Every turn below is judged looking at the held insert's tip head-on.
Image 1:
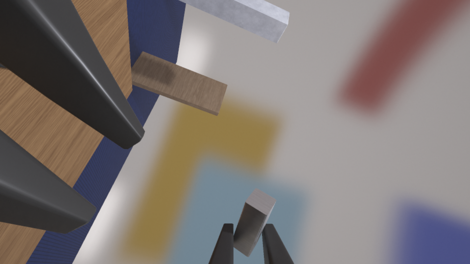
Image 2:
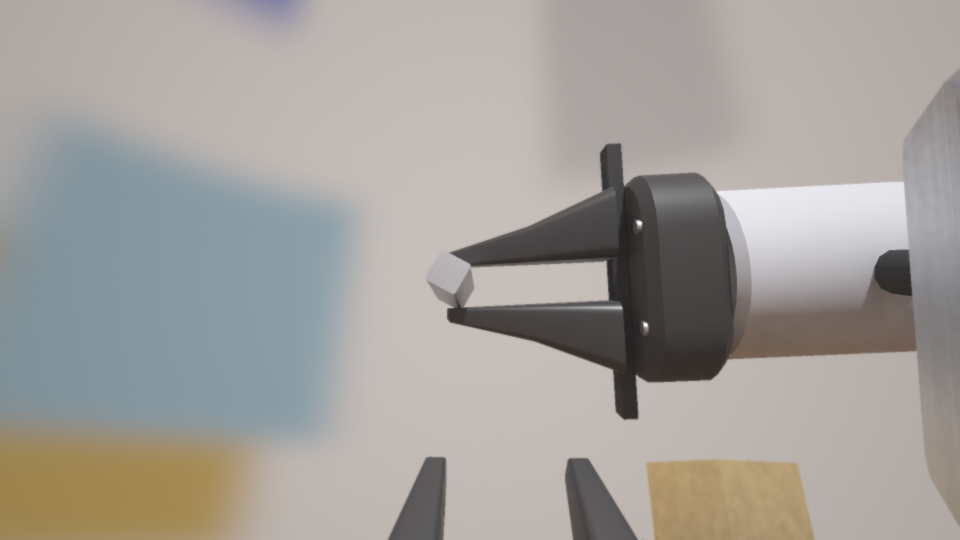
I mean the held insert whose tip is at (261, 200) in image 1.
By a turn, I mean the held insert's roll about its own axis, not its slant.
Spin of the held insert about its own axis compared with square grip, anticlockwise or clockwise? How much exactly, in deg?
clockwise, 31°
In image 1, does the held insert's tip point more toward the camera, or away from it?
toward
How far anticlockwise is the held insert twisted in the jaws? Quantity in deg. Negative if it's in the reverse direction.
-31
